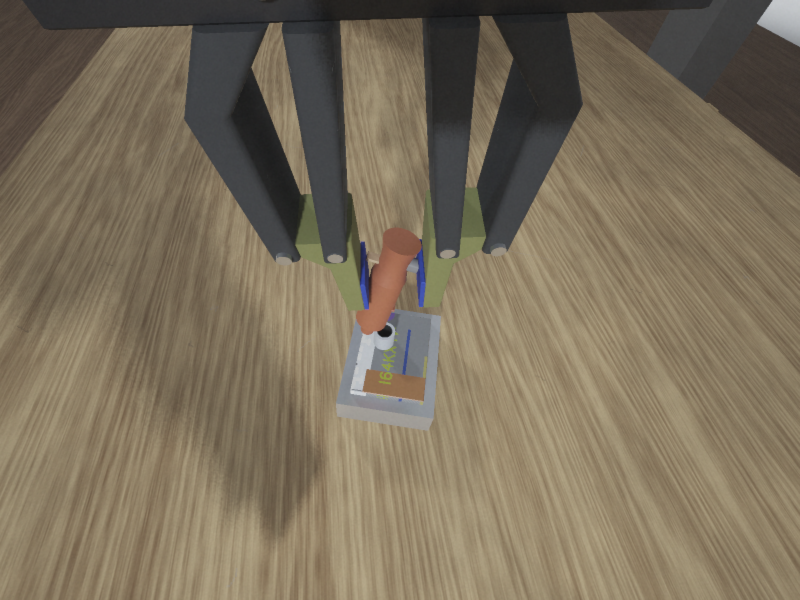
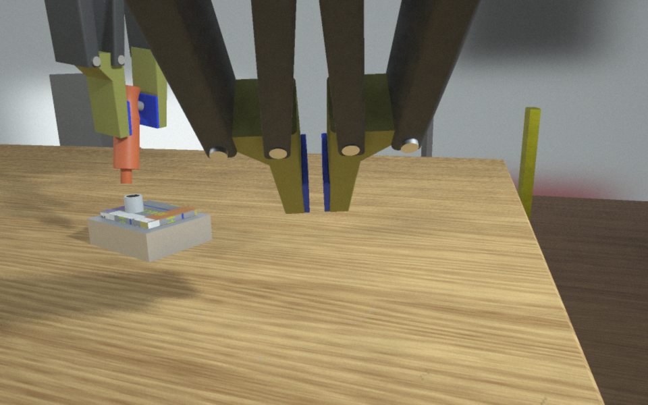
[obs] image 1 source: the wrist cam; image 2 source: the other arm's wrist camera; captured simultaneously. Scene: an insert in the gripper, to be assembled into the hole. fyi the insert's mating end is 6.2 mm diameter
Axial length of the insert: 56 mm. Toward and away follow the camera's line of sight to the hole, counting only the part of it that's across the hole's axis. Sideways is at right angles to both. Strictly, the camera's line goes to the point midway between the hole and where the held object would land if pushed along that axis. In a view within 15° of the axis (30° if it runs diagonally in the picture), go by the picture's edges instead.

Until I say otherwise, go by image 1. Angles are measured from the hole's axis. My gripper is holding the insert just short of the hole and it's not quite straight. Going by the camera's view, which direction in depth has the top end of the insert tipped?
Away from the camera
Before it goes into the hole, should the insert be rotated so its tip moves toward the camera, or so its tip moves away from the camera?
It should be rotated so its tip moves away from the camera.
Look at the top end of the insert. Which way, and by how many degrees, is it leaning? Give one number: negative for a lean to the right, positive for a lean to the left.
-11°
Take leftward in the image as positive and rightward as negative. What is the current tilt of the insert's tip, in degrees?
11°
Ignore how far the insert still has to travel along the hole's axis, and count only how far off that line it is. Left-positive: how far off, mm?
9 mm
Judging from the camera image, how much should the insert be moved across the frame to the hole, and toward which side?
9 mm toward the right
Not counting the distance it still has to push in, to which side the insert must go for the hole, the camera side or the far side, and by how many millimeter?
To the far side, 6 mm.
